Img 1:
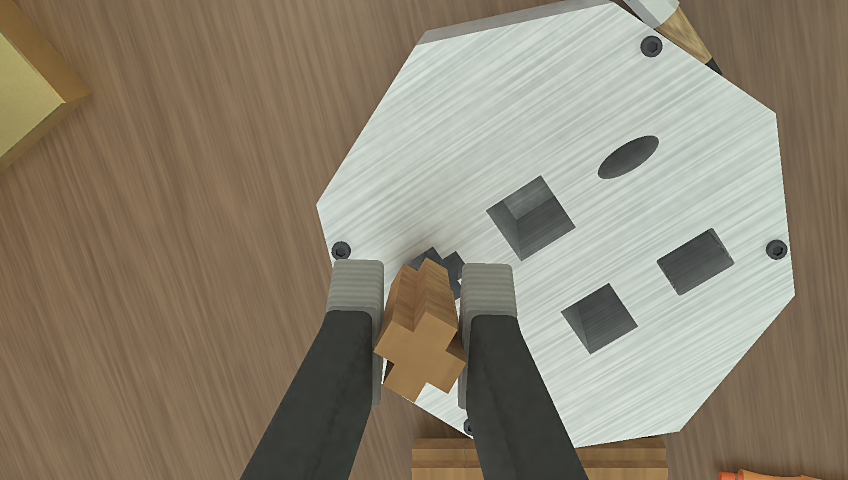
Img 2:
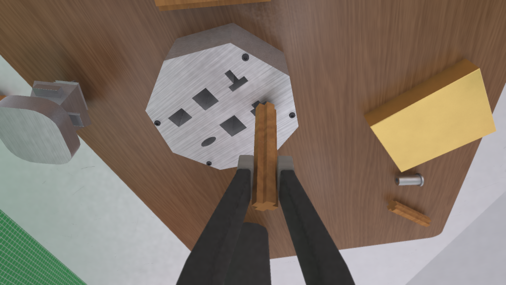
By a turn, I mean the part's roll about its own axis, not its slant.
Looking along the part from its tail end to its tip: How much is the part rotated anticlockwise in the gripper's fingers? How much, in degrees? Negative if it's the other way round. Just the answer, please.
-28.4
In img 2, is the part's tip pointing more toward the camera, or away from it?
away
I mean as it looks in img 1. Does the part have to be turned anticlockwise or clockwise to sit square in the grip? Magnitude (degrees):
28.4° anticlockwise
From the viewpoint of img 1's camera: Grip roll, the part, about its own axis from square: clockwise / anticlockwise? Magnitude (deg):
28.4° clockwise
